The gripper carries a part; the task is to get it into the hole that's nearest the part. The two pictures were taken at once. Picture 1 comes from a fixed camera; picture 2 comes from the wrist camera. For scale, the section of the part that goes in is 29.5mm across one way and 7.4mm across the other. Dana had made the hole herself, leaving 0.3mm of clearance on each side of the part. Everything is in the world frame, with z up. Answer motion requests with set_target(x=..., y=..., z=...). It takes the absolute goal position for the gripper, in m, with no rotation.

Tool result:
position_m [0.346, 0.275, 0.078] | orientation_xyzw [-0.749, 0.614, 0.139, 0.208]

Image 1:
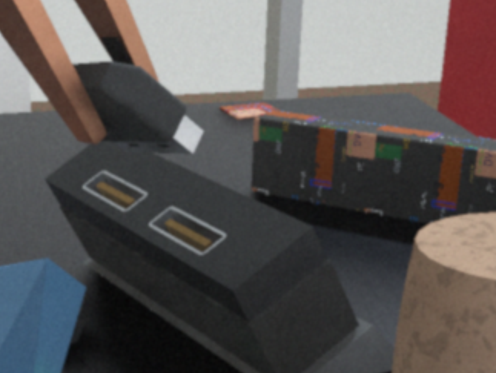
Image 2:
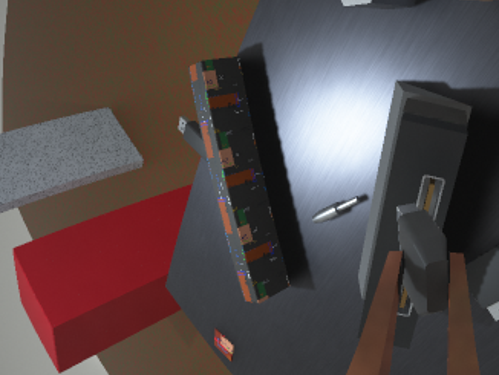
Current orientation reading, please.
[-0.749, 0.614, 0.139, 0.208]
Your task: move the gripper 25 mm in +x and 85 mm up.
set_target(x=0.371, y=0.275, z=0.163)
